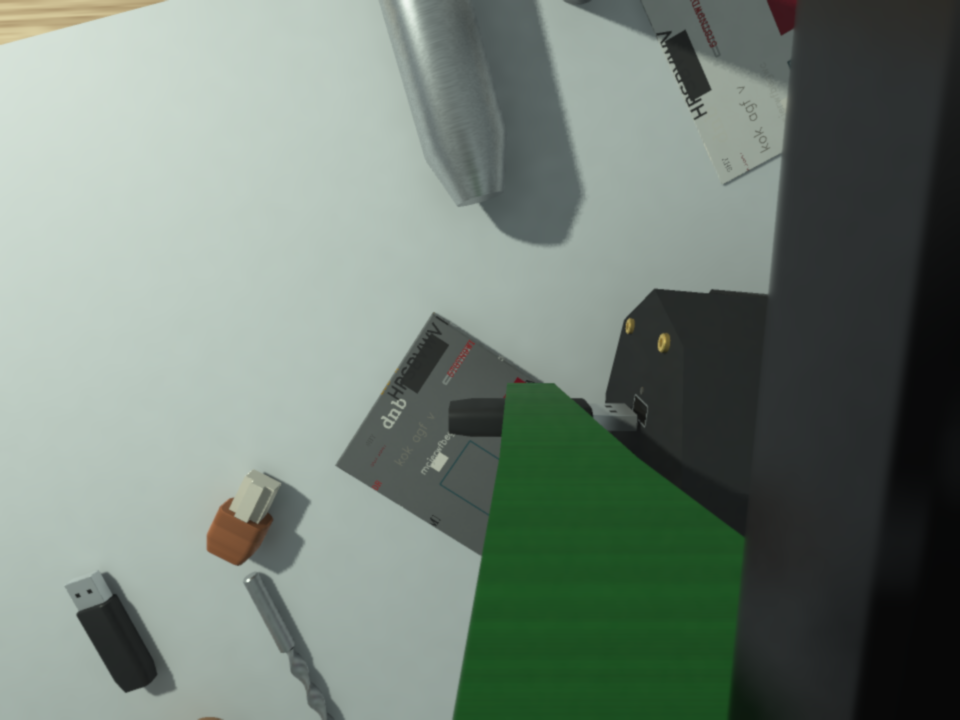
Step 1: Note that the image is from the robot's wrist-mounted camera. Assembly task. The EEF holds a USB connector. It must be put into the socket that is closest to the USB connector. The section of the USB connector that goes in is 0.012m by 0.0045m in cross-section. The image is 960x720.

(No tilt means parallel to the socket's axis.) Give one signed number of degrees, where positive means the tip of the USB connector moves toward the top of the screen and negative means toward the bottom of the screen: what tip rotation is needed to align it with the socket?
-5
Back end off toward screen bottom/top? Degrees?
Toward screen bottom, 5°
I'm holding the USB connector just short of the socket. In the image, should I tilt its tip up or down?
Down
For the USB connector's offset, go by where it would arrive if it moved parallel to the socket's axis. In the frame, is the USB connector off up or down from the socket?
down
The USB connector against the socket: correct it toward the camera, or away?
toward the camera
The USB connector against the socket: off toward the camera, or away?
away
